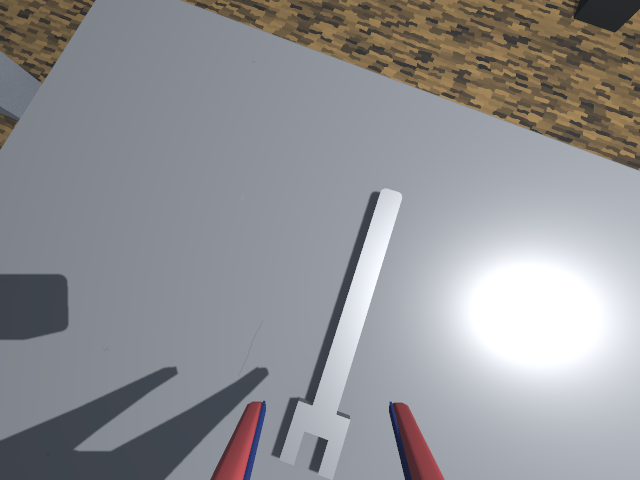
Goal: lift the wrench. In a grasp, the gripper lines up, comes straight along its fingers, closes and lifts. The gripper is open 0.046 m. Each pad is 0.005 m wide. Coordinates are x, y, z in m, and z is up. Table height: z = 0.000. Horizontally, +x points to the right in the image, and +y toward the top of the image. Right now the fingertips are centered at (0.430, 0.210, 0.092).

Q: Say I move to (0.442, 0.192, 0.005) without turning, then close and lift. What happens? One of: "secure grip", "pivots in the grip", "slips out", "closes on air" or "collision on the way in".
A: collision on the way in

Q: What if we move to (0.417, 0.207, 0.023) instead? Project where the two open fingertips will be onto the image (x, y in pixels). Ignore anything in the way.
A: (264, 377) and (346, 378)

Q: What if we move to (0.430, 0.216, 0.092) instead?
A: (266, 388) and (388, 389)
